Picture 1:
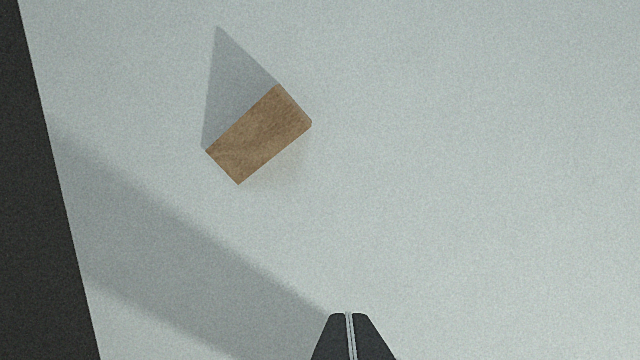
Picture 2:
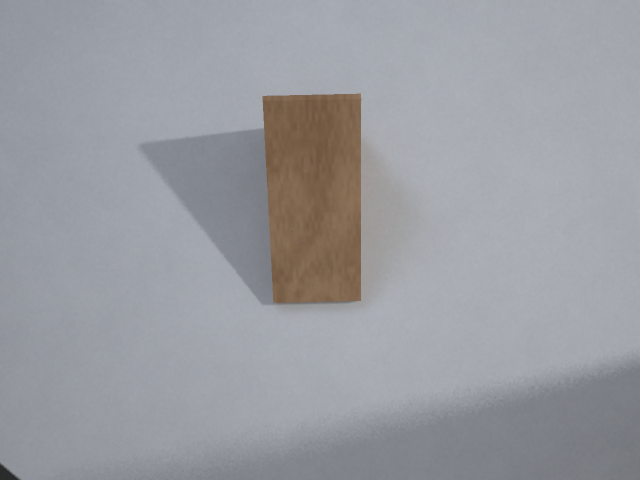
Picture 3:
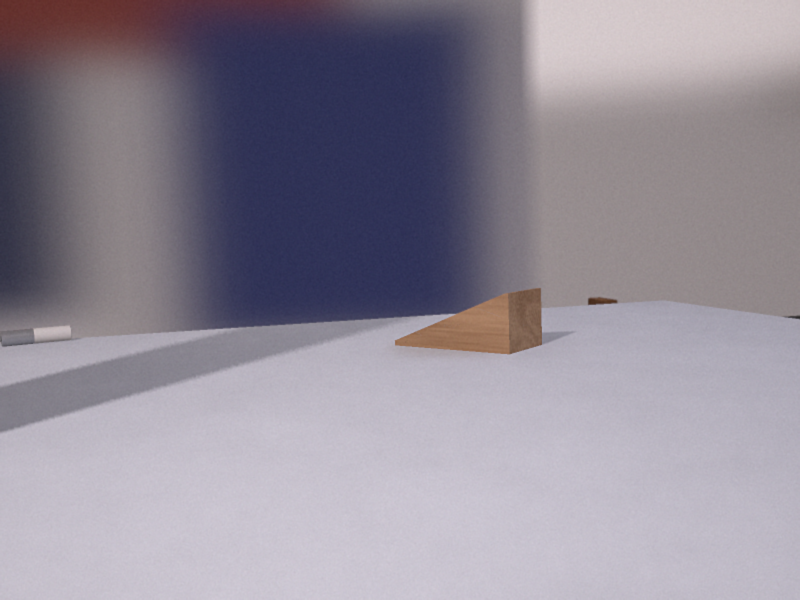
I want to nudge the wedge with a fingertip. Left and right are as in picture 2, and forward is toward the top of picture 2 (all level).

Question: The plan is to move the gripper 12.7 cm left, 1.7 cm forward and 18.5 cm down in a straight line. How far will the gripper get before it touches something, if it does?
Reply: All the way
